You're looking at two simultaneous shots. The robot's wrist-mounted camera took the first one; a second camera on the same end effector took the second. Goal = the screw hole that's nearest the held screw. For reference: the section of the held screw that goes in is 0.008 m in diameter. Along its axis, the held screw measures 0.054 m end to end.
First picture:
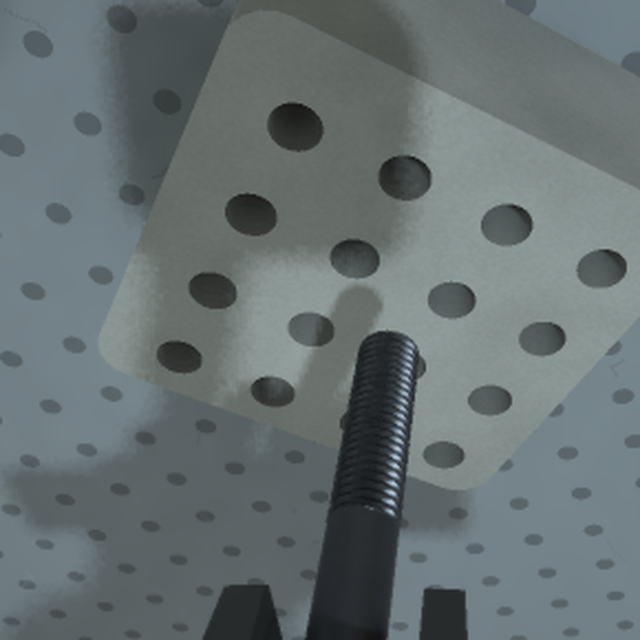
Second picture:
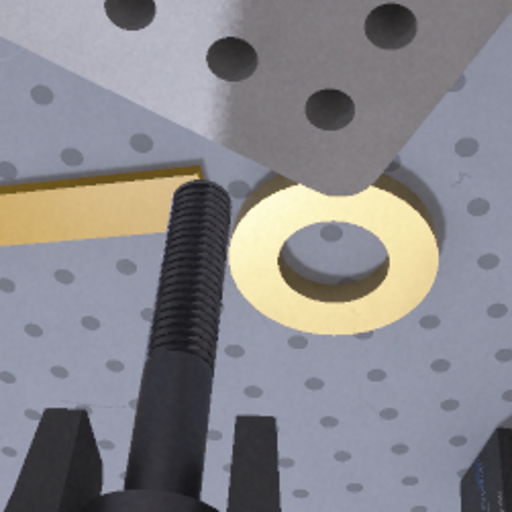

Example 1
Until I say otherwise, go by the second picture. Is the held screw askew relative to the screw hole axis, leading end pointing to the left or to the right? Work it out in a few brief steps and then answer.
Leading end at (202, 200)
30 mm back along its center line: (176, 385)
If it were straight, that would be at (167, 376)
The difference has a component of 10.9 px to the right
At about 9.29 px/mm, that's 10.9 / 9.29 = 1.2 mm
Its tail end leans asin(1.2 / 30) = 2° that way, so its leading end points to the left
Answer: left
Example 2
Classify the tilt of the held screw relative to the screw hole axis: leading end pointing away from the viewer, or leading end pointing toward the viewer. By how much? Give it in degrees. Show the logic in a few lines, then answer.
Leading end at (202, 200)
30 mm back along its center line: (176, 385)
If it were straight, that would be at (167, 376)
The difference has a component of 7.6 px away from the viewer
At about 5.8 px/mm, that's 7.6 / 5.8 = 1.3 mm
Its tail end leans asin(1.3 / 30) = 2° that way, so its leading end points toward the viewer
Answer: toward, 2 degrees
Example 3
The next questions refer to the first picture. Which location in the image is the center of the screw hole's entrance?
(405, 178)
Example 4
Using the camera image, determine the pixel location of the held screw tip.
(389, 352)
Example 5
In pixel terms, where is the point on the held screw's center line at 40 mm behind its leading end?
(348, 626)
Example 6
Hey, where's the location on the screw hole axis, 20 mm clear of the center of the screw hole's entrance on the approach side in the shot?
(397, 257)
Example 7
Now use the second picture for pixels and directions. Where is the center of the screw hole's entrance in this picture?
(232, 59)
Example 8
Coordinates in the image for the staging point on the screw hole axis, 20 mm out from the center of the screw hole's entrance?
(217, 129)
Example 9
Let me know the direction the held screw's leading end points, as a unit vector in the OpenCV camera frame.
[0.06, -0.62, 0.78]
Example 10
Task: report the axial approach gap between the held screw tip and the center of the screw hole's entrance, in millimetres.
38.1 mm
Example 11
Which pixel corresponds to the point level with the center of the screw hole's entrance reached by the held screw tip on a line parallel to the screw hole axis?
(232, 53)
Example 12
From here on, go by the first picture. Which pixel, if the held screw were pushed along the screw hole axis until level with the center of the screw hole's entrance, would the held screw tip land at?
(404, 184)
